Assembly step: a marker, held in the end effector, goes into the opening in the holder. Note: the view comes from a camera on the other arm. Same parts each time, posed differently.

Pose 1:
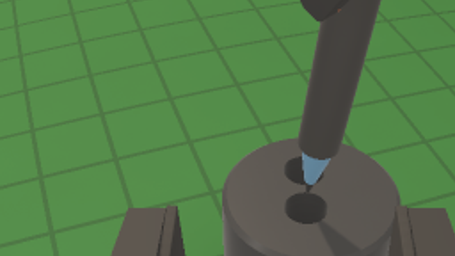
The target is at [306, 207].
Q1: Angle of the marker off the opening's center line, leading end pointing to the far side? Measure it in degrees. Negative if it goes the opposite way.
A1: +11
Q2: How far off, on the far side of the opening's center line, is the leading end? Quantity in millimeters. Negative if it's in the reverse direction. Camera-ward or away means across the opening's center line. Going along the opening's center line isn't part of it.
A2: 0
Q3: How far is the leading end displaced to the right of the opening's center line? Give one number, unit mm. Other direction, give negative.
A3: 0

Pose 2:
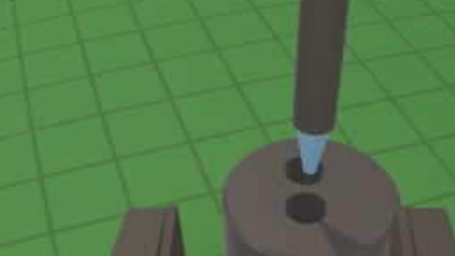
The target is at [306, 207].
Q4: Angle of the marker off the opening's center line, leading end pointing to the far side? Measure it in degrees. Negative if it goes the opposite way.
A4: 0
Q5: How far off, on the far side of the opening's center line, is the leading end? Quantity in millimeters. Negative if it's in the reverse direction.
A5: 0
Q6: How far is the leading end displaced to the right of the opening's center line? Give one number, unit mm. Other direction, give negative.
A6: 0

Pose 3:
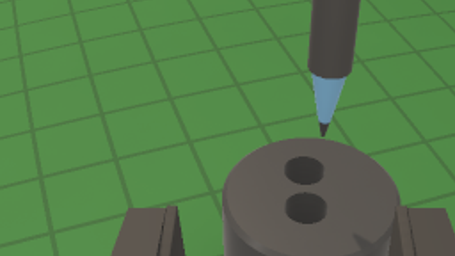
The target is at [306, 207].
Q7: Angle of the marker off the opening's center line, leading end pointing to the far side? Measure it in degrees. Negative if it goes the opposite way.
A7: 0
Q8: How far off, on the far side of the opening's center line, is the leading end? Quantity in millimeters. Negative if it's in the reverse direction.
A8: +4
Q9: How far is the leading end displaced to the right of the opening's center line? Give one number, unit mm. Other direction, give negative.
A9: +3

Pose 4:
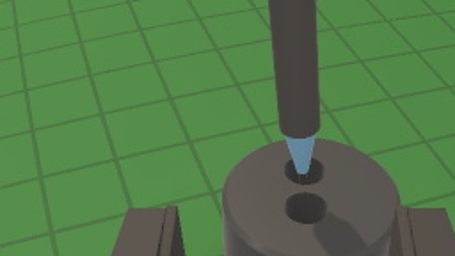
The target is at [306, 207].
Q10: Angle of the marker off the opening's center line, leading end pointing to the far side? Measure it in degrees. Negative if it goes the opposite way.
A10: +2
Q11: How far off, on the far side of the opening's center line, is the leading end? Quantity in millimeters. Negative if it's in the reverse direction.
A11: +7
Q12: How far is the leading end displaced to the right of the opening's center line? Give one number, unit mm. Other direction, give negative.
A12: -2

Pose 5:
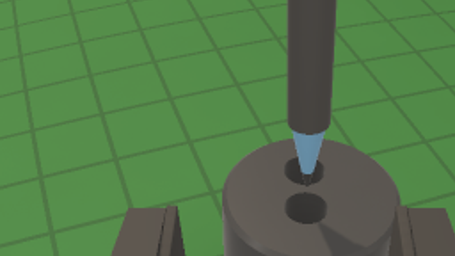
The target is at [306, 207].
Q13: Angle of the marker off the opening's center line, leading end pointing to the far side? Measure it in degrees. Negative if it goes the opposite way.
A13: -1
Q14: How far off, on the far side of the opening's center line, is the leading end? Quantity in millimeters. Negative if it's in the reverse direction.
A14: -1
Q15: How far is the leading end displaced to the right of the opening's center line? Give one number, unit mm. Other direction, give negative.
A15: 0

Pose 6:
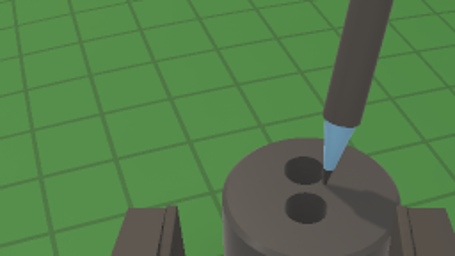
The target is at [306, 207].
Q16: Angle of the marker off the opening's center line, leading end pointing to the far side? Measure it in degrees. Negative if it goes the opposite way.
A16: -12
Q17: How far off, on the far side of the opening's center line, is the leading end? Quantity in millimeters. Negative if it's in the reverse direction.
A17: +11
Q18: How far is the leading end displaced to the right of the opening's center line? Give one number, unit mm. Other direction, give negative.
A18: +5

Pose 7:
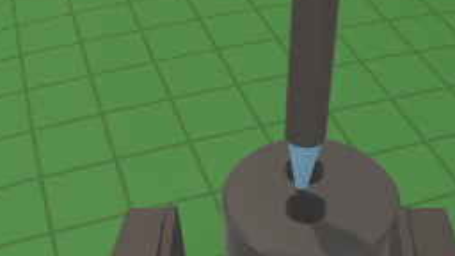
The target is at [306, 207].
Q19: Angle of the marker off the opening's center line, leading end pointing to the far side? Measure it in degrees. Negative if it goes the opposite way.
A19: -5
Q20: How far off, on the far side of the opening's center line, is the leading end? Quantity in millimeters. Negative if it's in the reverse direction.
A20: -1
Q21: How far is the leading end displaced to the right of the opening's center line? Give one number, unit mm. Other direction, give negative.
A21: -2

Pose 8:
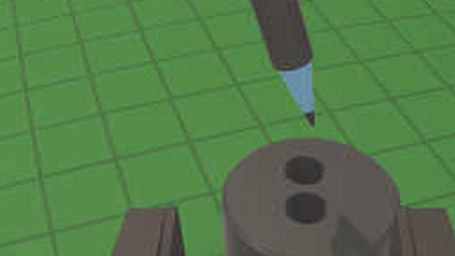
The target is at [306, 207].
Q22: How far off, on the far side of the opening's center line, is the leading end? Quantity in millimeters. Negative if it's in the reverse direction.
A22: +11
